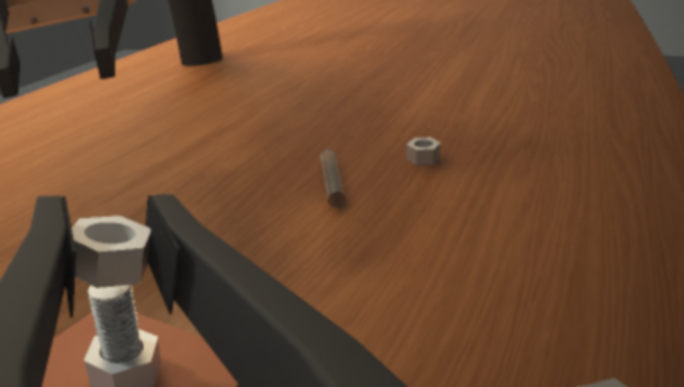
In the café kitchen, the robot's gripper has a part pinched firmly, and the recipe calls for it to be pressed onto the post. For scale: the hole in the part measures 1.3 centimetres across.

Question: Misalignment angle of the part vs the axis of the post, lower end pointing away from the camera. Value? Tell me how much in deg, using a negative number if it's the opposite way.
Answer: -1
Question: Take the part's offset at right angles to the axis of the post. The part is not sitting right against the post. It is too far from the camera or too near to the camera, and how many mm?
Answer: Too near to the camera, by 4 mm.
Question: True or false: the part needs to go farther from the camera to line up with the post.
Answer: True
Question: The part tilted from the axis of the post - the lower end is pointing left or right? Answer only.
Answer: Left
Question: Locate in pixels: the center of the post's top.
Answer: [109, 287]
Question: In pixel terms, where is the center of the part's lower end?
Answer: [107, 268]
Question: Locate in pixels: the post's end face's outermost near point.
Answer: [111, 298]
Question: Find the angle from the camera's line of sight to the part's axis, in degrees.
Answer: 61°
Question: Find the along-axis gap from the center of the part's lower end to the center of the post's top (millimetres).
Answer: 8 mm
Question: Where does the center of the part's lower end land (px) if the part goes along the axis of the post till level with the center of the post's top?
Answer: [112, 293]
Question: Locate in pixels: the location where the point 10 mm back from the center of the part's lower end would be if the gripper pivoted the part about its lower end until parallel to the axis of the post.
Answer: [100, 234]
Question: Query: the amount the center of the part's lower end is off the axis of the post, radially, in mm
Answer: 4 mm
